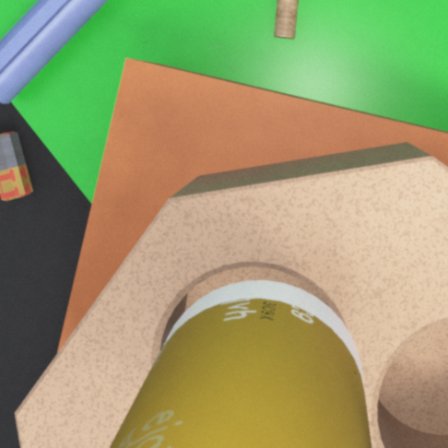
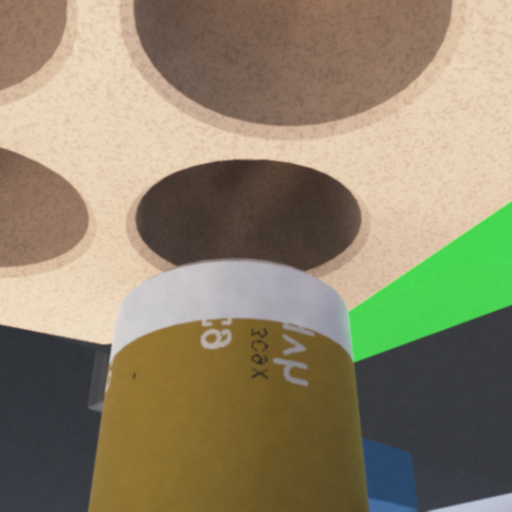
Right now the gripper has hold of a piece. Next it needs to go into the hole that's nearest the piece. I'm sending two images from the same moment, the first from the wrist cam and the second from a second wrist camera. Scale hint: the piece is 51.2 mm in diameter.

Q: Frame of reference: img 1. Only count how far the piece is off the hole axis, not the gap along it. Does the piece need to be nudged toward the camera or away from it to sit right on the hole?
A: Away from it
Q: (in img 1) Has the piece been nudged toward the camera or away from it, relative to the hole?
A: Toward it
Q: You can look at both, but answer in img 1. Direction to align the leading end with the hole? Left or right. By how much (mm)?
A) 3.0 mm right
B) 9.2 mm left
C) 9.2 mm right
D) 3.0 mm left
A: D
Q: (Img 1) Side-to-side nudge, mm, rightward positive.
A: -3.0 mm
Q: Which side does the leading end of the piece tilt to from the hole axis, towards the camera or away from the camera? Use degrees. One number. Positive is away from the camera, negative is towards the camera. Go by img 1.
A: -4
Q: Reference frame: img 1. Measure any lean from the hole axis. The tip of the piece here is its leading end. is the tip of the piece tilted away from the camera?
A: no
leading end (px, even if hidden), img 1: (260, 376)
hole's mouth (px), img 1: (252, 362)
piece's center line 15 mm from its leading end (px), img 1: (255, 407)
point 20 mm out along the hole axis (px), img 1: (245, 394)
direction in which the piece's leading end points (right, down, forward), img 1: [0.02, -0.07, 1.00]
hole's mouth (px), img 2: (249, 233)
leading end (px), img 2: (234, 317)
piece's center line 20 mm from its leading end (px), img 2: (232, 404)
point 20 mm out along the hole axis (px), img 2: (249, 311)
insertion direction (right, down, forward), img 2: [-0.04, -0.78, 0.62]
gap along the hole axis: 19.1 mm
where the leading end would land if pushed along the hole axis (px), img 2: (235, 243)
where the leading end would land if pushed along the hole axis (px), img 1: (265, 348)
